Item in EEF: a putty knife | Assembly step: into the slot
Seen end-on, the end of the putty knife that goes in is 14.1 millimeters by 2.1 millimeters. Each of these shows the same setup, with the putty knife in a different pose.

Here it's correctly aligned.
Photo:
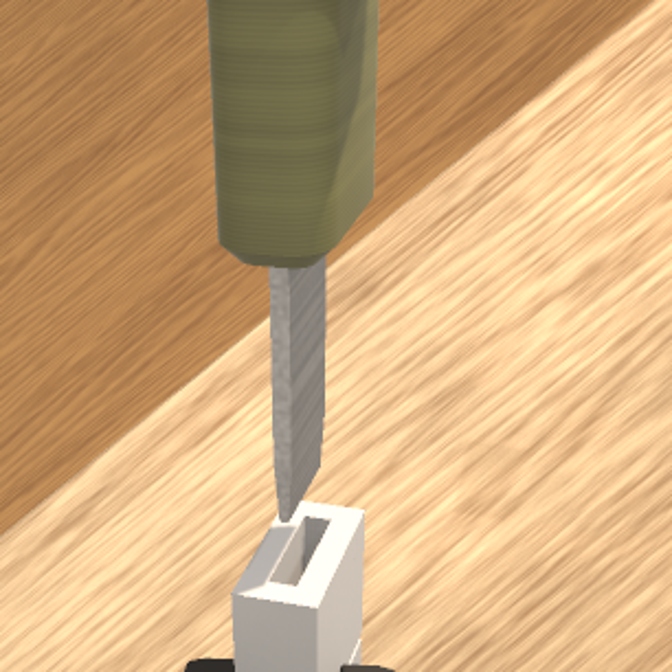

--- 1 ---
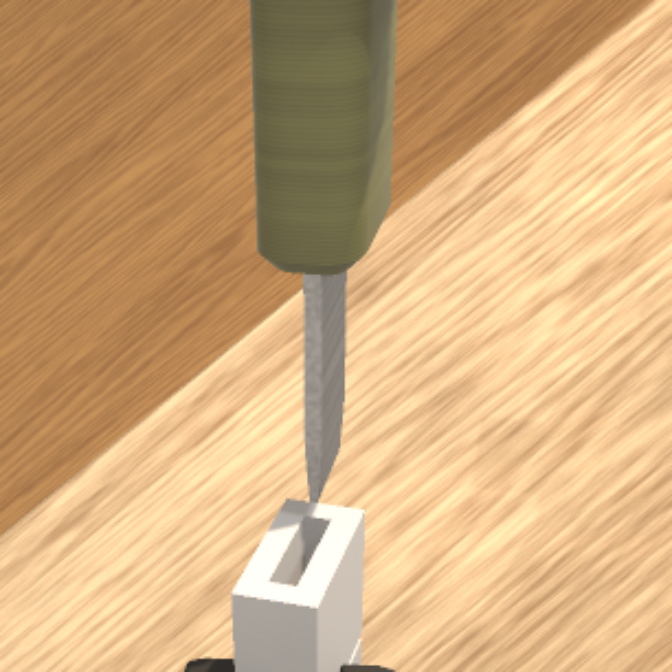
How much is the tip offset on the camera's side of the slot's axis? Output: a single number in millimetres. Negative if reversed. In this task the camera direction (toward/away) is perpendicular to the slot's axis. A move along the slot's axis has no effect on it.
-14
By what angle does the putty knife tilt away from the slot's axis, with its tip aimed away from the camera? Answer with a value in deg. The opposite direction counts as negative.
2
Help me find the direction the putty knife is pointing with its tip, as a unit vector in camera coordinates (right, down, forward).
[0.05, 0.79, 0.62]

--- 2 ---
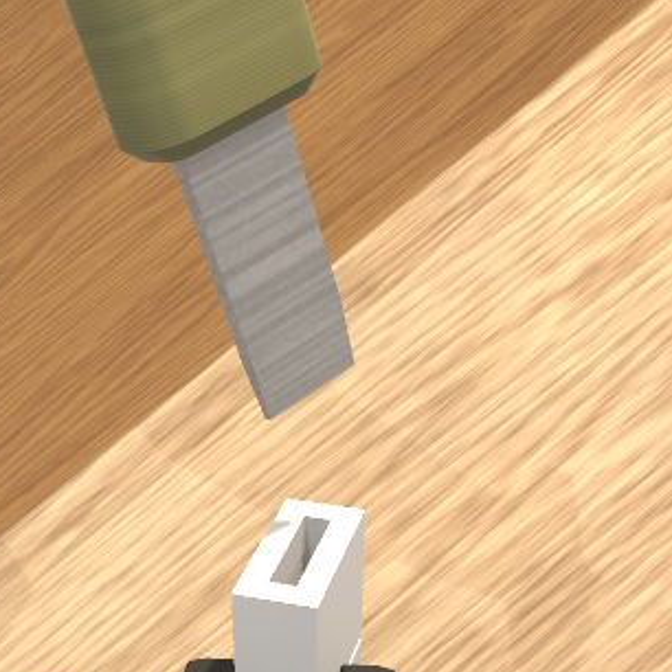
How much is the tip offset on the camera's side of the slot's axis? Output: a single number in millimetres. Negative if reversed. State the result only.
-5
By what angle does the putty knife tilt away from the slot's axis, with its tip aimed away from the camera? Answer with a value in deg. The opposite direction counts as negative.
-1
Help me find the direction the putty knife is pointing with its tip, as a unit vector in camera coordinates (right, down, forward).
[0.32, 0.78, 0.53]

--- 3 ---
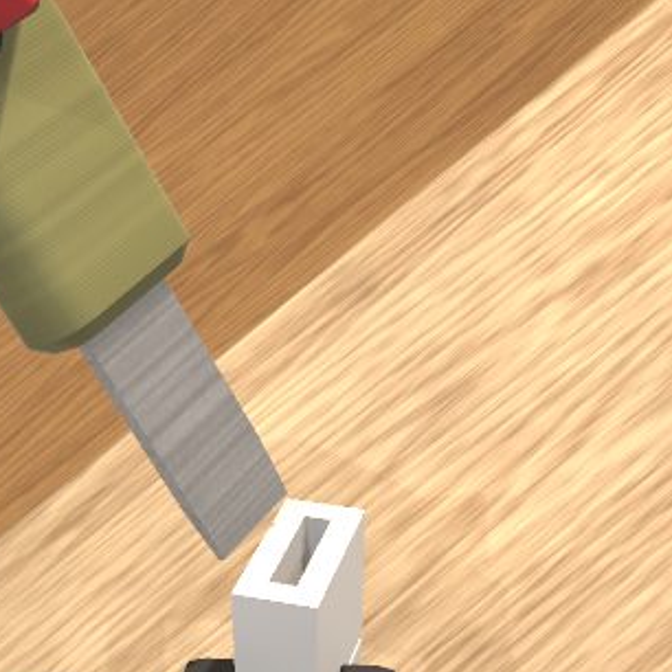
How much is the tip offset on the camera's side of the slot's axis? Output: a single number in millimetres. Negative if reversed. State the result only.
-2
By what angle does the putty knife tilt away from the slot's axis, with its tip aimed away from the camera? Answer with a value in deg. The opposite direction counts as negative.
-7
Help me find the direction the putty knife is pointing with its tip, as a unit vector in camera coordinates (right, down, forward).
[0.50, 0.76, 0.41]

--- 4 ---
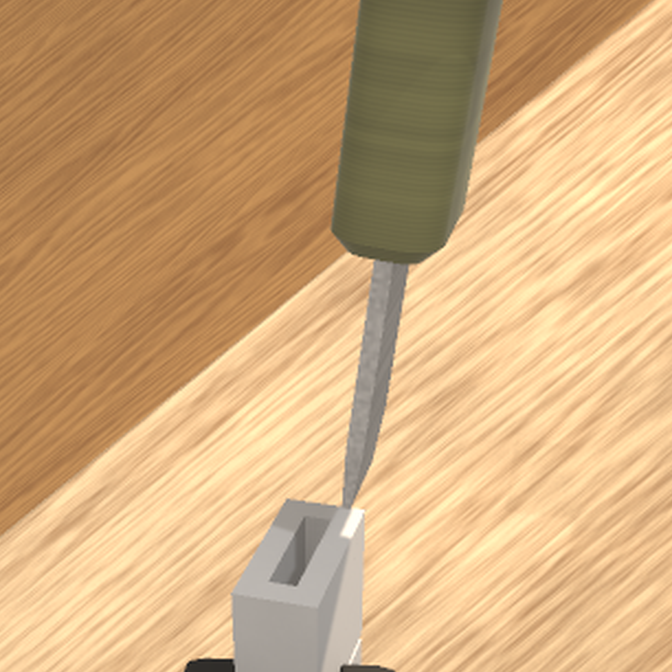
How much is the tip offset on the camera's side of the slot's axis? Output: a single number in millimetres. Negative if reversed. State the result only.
-8
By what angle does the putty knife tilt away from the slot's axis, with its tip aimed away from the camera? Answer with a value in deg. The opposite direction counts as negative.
-2
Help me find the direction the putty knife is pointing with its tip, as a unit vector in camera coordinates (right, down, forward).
[-0.08, 0.82, 0.57]

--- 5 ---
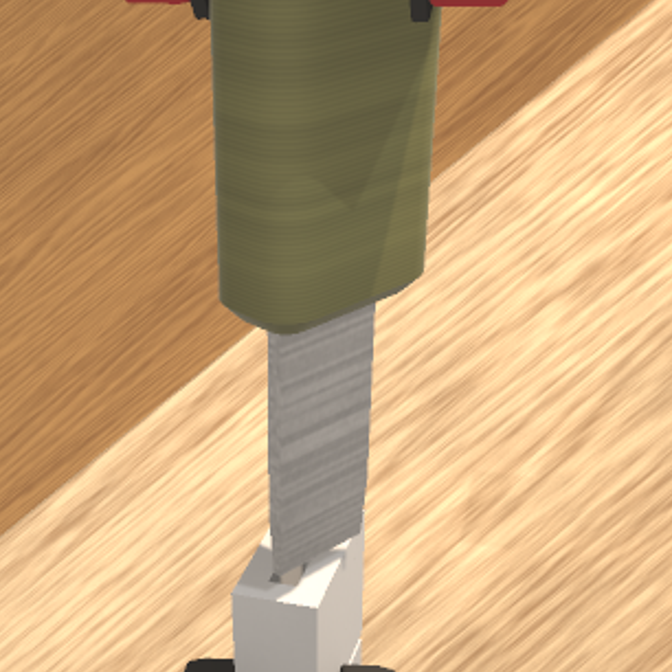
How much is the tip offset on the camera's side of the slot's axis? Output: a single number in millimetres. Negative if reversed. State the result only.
5
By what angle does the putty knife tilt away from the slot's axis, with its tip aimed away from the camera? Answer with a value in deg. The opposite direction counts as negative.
0
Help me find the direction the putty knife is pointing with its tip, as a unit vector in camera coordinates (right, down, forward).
[0.03, 0.80, 0.59]

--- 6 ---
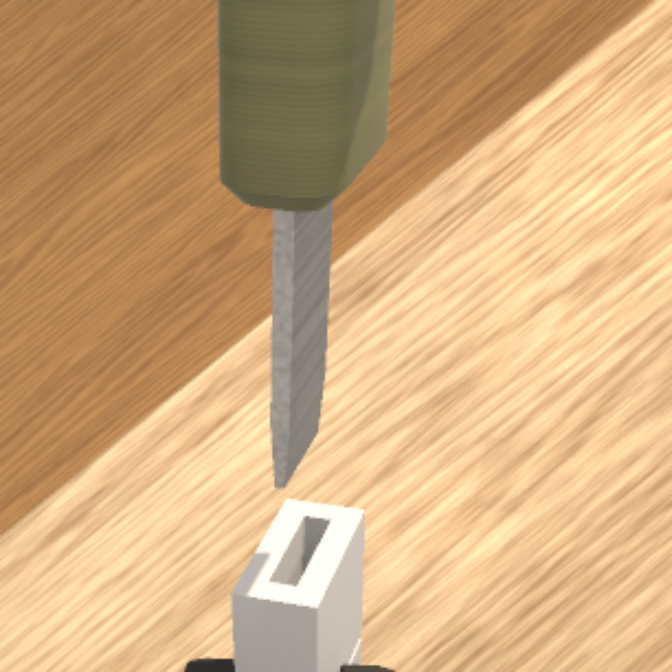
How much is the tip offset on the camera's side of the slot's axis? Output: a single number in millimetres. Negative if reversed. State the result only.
5
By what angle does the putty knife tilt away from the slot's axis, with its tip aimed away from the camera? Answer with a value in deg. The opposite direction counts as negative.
1
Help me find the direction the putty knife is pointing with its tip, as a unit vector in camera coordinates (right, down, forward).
[0.01, 0.80, 0.60]

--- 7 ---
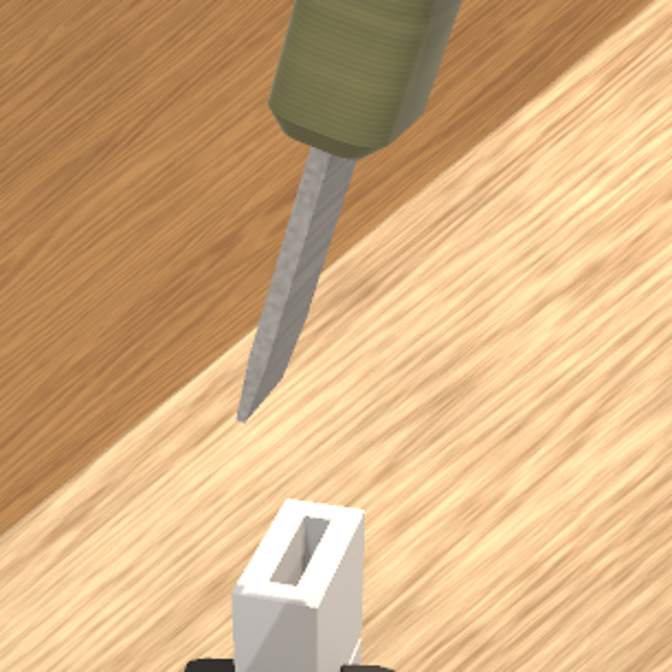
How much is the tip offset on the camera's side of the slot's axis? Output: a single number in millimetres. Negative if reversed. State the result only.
-1
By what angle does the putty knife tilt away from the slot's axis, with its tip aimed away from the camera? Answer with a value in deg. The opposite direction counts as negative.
2
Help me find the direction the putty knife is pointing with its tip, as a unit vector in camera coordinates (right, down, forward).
[-0.24, 0.75, 0.61]
